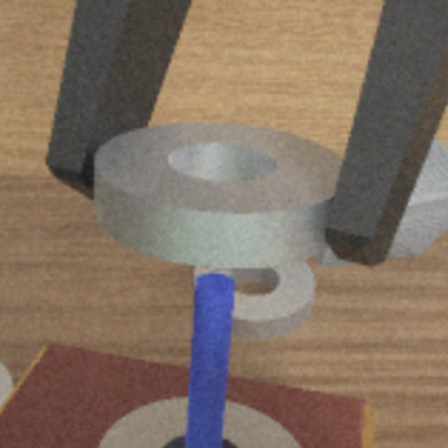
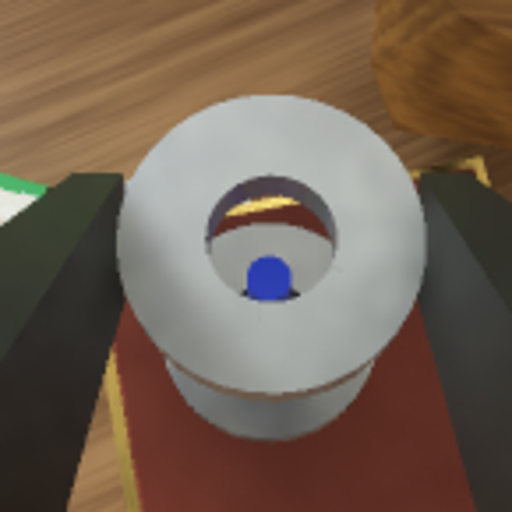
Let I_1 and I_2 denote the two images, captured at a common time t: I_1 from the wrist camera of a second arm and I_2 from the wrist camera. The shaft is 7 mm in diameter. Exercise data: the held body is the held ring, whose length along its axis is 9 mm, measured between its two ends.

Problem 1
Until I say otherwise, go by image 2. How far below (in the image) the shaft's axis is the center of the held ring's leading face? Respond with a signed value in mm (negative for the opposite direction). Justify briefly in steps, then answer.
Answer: Leading end at (271, 255), shaft at (269, 277)
Gap along the axis ≈ 13.4 mm
Pushed straight on, it lands at (271, 277)
Its miss has a component of 0.2 px up in the image
Scale that way ≈ 6.31 px/mm
Offset = 0.2 / 6.31 = 0.0 mm
Answer: 0.0

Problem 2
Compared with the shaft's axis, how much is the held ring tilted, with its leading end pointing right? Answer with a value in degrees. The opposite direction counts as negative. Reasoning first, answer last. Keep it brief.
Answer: Leading end at (271, 255)
10 mm back along its center line: (271, 235)
If it were straight, that would be at (271, 235)
The difference has a component of 0.3 px right
At about 7.52 px/mm, that's 0.3 / 7.52 = 0.0 mm
Its rear end leans asin(0.0 / 10) = 0° that way
Answer: 0
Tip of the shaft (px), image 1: (215, 282)
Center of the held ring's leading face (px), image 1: (218, 212)
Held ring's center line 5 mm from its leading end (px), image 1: (220, 184)
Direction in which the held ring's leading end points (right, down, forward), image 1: [-0.04, 0.91, 0.41]
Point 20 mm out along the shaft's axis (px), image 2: (268, 243)
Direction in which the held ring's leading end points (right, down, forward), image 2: [0.00, 0.28, 0.96]
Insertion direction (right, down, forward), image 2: [0.00, 0.28, 0.96]
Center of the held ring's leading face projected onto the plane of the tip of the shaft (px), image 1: (213, 282)

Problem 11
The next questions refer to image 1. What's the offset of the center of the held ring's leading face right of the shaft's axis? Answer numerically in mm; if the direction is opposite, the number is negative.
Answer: -0.3
